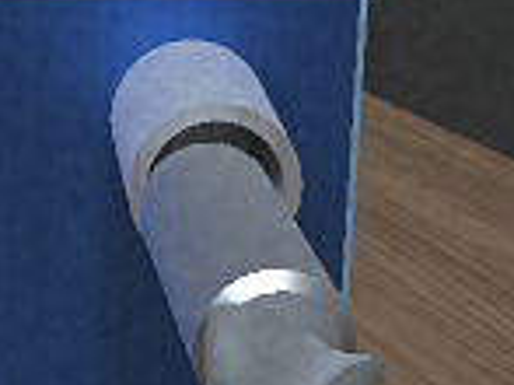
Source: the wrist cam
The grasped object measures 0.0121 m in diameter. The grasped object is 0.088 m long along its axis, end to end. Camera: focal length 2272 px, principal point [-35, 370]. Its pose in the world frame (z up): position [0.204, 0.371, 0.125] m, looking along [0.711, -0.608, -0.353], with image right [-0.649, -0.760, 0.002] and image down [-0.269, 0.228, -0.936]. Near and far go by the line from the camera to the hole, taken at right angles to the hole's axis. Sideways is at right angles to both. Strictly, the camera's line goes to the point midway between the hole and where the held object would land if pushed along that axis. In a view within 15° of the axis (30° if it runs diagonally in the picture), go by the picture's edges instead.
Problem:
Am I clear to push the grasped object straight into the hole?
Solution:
Not yet. Swing the grasped object's rear end 2.1° to the left, pivoting on its leading end. Shift the grasped object 1 mm to the right and 1 mm toward the viewer. Then slide it straight in.

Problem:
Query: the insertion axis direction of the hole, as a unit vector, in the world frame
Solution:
[0.76, -0.65, 0.00]

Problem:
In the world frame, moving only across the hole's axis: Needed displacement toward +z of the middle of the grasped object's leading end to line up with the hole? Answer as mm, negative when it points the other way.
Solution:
1

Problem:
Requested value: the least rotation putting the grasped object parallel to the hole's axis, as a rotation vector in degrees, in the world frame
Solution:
[0, 0, -2]

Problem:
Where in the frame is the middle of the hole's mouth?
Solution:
[214, 188]

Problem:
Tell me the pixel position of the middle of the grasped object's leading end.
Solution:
[204, 205]

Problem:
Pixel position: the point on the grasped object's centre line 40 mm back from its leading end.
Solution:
[278, 355]

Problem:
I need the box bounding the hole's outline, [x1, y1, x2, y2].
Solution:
[146, 121, 283, 252]

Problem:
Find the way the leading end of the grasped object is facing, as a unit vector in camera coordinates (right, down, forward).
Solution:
[-0.04, -0.34, 0.94]

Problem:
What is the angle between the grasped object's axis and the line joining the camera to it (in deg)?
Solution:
17.7°

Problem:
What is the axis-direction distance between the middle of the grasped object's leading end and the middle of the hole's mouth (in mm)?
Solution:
2 mm

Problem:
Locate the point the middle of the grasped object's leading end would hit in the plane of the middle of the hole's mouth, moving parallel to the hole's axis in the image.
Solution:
[202, 198]

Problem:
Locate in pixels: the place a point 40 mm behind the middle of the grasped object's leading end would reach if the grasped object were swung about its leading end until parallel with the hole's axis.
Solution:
[258, 361]
